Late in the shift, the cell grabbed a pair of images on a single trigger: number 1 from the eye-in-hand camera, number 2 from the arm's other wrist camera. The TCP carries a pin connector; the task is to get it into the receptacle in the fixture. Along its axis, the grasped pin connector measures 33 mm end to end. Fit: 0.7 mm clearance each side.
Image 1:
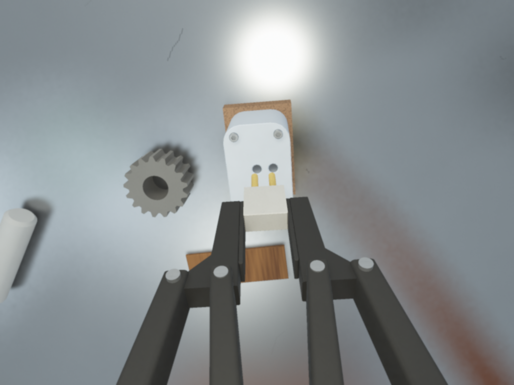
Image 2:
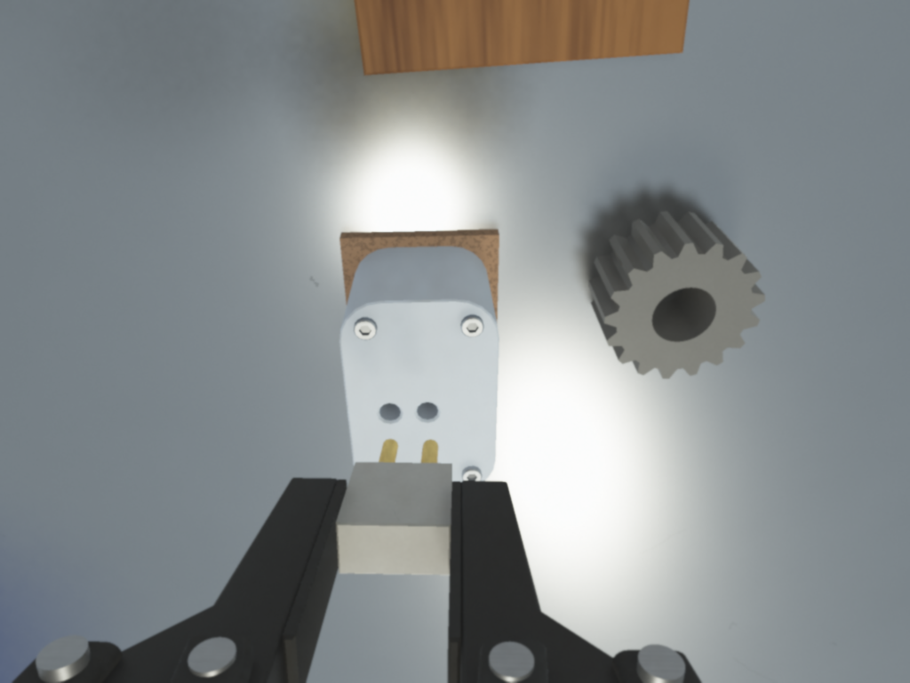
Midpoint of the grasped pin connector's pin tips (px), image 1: [263, 175]
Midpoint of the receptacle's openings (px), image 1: [265, 169]
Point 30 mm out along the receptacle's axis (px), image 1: [263, 195]
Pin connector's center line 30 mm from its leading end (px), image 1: [265, 217]
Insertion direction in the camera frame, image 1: [0.03, -0.42, 0.91]
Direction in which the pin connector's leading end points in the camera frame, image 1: [-0.02, -0.58, 0.81]
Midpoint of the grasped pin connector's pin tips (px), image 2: [410, 446]
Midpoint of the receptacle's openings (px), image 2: [408, 412]
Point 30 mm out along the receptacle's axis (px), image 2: [403, 516]
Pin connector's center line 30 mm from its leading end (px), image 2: [395, 538]
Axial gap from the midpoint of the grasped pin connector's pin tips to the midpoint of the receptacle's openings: 10 mm
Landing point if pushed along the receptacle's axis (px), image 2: [411, 415]
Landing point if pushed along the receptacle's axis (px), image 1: [263, 167]
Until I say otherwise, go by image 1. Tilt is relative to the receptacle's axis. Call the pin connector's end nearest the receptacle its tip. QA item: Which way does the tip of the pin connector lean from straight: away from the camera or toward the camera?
The tip leans 11° toward the camera.
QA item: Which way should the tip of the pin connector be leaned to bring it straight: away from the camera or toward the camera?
The tip should be leaned 11° away from the camera.
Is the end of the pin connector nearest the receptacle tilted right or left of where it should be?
left
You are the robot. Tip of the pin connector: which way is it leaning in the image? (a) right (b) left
b
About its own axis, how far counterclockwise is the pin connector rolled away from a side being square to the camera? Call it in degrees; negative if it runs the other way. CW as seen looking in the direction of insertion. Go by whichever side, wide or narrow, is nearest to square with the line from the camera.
0
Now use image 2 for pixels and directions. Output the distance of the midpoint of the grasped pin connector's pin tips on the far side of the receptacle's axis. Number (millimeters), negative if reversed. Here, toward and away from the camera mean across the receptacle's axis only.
+1
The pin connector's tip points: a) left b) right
b
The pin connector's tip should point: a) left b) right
a
